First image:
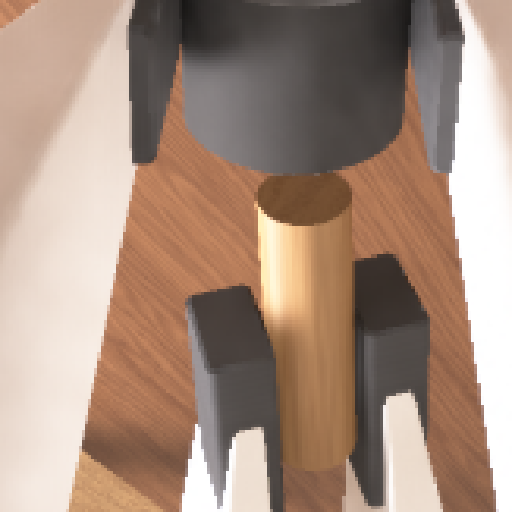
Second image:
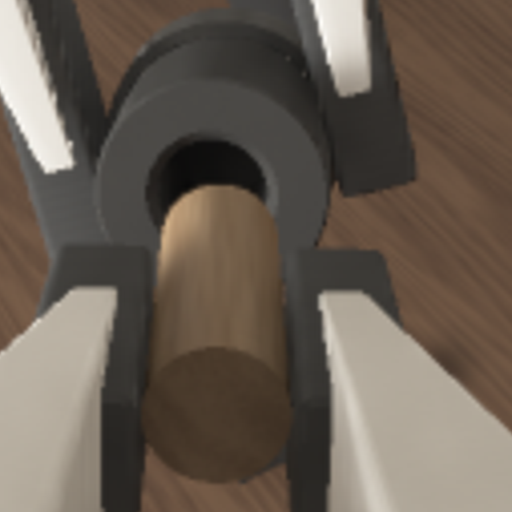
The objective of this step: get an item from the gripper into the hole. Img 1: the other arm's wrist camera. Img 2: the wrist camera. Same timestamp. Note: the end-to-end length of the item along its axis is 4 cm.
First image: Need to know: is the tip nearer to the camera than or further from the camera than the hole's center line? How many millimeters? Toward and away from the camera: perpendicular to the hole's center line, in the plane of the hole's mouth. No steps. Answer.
1 mm further

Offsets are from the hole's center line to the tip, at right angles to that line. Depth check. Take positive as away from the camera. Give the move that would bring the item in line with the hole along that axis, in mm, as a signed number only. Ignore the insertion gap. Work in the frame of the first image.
-1

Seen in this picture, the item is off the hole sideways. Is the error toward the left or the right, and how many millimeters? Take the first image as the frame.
Toward the right, 1 mm

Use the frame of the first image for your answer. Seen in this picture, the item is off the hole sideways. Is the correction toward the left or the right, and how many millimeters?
Toward the left, 1 mm

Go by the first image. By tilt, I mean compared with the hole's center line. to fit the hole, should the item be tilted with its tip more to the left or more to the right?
right

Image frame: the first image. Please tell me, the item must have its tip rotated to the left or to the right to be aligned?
To the right.

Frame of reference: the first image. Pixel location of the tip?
[303, 195]

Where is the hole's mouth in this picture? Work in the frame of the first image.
[293, 111]

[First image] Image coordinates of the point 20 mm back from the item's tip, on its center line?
[309, 324]

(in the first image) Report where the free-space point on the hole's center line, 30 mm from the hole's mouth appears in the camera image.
[288, 318]

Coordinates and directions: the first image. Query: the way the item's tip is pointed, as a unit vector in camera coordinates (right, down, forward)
[-0.04, -0.88, -0.47]

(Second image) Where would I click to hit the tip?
[219, 240]

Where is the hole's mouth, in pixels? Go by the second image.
[211, 195]

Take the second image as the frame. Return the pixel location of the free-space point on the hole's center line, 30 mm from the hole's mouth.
[187, 299]

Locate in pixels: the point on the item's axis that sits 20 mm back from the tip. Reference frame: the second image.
[218, 317]

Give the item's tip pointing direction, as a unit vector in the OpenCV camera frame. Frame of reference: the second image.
[0.02, -0.40, 0.91]

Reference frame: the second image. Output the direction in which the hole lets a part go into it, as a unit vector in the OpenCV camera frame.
[0.08, -0.40, 0.91]

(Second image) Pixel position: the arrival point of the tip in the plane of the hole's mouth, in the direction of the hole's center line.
[227, 202]

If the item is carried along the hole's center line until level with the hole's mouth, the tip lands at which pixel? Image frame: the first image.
[306, 106]

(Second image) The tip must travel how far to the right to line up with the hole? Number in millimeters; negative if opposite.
-2

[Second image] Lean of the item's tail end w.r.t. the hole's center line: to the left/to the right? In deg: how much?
3° right

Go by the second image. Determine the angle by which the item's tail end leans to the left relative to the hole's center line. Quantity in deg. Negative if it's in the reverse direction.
-3
